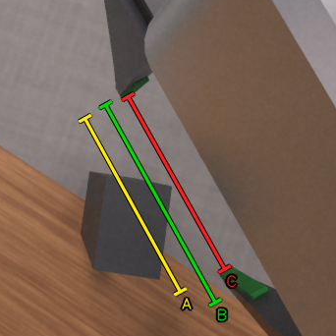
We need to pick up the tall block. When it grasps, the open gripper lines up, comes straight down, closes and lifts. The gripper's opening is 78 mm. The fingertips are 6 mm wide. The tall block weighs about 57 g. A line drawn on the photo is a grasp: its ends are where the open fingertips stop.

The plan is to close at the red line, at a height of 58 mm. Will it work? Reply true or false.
false
